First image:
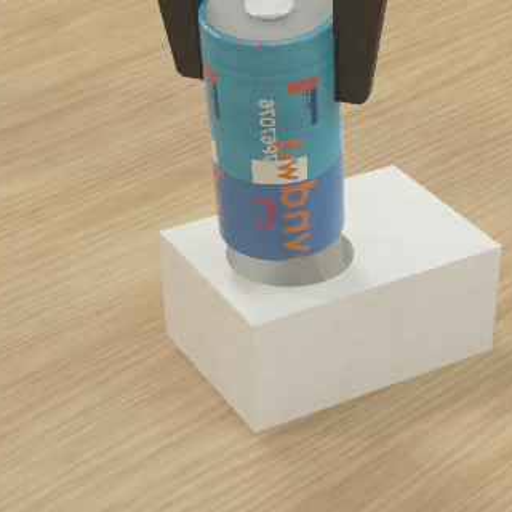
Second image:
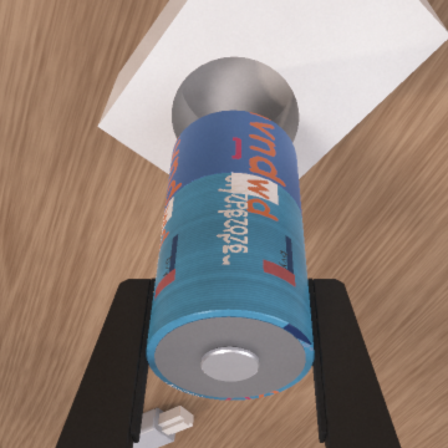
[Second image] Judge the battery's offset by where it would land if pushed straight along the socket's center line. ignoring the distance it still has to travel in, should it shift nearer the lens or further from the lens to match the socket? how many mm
nearer the lens, 6.0 mm

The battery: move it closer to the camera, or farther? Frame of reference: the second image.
Closer

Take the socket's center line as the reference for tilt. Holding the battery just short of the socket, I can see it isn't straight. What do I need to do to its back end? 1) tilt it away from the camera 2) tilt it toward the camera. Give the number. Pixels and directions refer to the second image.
2
